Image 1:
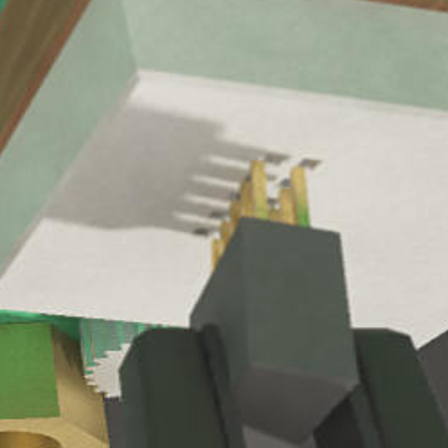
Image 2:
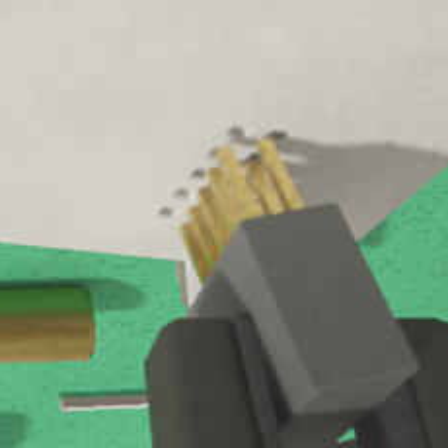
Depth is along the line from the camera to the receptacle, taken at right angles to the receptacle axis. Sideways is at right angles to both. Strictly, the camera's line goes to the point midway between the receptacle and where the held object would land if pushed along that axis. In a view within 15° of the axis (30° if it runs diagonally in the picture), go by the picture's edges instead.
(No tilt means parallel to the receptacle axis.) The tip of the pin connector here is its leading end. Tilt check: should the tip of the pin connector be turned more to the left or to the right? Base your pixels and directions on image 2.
right
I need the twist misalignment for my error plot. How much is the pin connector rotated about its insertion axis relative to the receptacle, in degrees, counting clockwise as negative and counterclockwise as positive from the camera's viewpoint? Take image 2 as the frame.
12.2°
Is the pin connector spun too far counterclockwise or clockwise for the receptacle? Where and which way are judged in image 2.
Counterclockwise
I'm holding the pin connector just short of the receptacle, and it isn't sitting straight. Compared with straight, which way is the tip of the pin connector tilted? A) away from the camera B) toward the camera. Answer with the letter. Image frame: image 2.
B
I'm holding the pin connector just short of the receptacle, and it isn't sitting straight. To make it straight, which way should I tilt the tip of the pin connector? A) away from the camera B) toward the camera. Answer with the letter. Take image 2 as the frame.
A
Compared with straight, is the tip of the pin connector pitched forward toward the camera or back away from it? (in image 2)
The tip is pitched forward toward the camera.
